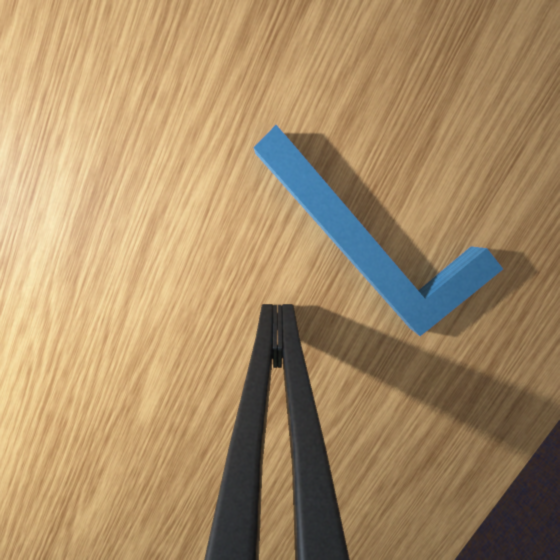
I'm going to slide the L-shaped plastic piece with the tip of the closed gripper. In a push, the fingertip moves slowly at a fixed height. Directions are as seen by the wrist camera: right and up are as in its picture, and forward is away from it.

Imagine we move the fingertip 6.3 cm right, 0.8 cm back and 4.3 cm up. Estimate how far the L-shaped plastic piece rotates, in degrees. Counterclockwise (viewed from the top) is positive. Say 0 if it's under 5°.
0

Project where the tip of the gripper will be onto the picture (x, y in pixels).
(385, 242)

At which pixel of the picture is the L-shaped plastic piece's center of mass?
(375, 248)

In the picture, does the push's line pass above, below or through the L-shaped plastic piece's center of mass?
Through it
